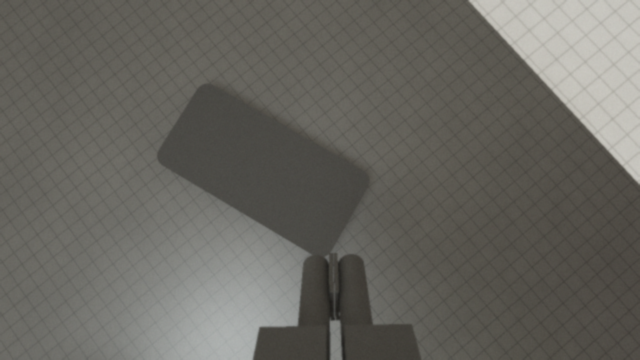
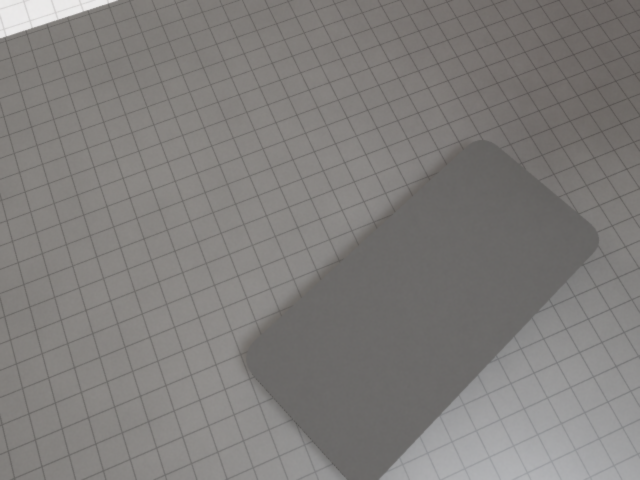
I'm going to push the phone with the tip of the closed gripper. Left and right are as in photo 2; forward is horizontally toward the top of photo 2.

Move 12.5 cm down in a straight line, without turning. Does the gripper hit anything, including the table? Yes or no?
Yes
